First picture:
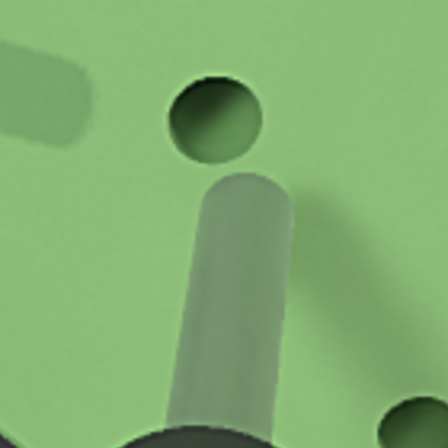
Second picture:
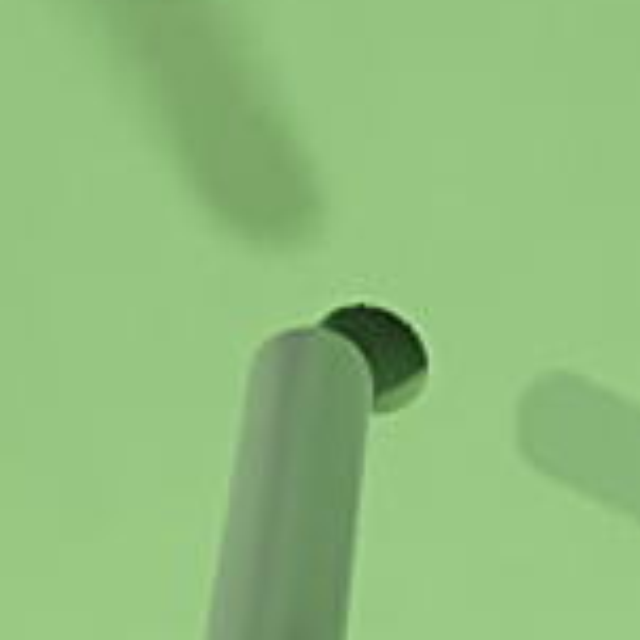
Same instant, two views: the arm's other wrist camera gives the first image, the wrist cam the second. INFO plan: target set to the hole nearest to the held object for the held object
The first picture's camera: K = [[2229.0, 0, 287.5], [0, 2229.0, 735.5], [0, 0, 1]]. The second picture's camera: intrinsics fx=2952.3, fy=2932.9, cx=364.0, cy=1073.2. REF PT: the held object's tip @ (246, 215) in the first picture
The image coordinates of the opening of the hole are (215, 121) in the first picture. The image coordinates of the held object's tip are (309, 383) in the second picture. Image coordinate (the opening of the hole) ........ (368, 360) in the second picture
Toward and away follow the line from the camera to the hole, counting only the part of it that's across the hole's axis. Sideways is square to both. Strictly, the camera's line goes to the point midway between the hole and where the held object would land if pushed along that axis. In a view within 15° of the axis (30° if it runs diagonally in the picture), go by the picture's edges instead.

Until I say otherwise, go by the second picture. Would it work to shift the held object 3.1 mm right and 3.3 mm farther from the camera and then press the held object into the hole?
Not yet. Tilt the held object's rear end 10 degrees left and 4 degrees farther from the camera, pivoting on its tip. Then make that move, and slide it straight in.
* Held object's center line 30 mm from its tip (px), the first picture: (223, 394)
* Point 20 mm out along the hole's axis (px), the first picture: (238, 223)
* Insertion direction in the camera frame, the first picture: [-0.13, -0.67, 0.73]
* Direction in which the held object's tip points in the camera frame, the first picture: [0.05, -0.68, 0.73]
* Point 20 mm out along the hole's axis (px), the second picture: (301, 498)
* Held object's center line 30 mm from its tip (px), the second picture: (278, 618)
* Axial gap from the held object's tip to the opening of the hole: 11.4 mm
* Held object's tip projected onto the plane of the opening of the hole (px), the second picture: (347, 307)
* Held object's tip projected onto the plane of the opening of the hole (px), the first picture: (233, 158)
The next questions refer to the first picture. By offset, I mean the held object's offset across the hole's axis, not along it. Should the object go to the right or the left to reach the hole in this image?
The left
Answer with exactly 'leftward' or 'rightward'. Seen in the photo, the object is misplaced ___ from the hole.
rightward
